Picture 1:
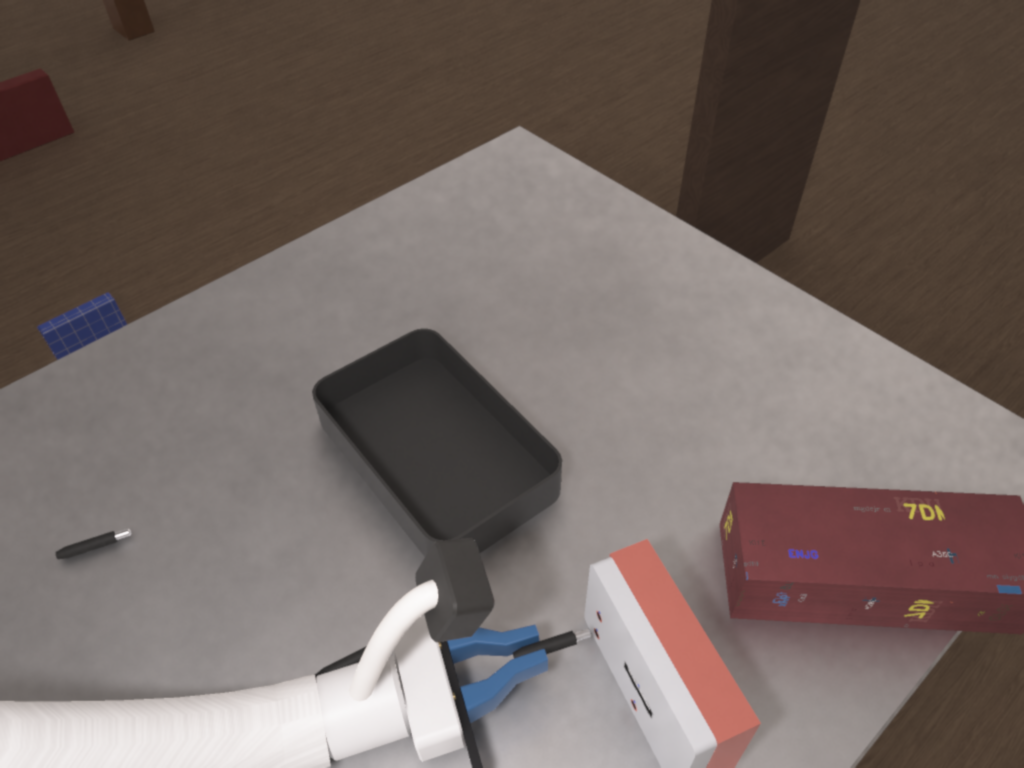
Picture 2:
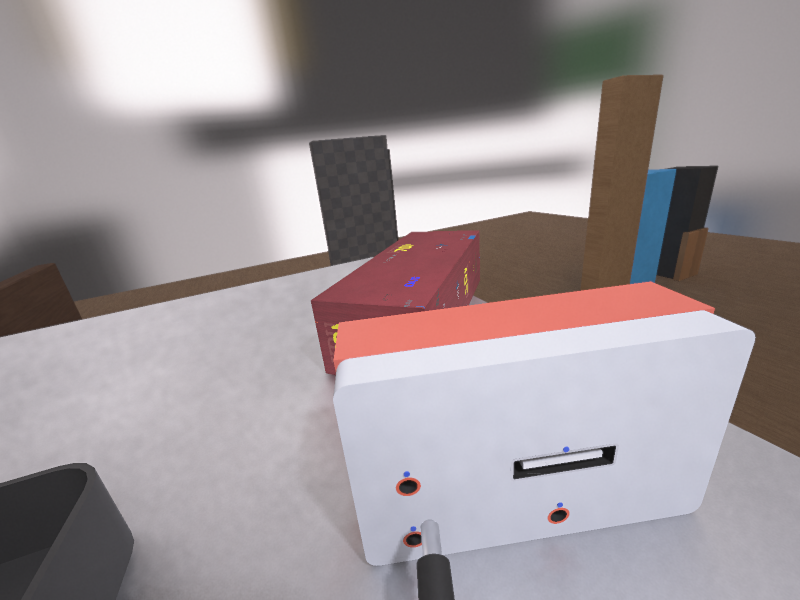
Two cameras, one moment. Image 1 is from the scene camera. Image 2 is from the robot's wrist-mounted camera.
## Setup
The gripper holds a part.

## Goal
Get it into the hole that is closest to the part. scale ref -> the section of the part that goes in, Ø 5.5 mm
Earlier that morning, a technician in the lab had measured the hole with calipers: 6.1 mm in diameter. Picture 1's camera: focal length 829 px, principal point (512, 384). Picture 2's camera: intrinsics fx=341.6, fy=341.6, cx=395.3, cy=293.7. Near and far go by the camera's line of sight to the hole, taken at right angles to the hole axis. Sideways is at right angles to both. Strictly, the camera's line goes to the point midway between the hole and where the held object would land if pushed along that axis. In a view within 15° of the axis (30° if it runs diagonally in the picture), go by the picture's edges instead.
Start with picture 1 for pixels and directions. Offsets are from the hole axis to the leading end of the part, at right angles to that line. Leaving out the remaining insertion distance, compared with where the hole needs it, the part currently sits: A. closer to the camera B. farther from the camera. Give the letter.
B
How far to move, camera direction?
4 mm toward the camera.
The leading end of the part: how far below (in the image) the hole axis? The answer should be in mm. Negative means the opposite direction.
7
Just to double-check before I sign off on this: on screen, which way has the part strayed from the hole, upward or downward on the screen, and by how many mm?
Downward, 7 mm
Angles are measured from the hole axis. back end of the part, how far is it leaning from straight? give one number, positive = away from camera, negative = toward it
+3°
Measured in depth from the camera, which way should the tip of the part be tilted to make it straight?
Away from the camera
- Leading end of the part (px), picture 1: (590, 632)
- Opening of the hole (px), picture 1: (599, 616)
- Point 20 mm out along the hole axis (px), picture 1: (571, 628)
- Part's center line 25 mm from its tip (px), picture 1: (553, 644)
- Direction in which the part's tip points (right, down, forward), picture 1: [0.95, -0.25, 0.17]
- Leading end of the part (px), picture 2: (429, 523)
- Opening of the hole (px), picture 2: (408, 486)
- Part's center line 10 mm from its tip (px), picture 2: (432, 560)
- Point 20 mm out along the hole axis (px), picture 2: (417, 553)
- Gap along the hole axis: 8 mm
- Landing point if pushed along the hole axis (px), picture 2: (424, 498)
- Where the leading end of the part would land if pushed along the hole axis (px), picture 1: (601, 627)
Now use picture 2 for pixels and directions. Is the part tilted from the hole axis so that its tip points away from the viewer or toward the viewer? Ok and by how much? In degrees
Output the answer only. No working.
1° toward
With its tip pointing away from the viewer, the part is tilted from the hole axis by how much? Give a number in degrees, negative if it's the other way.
-1
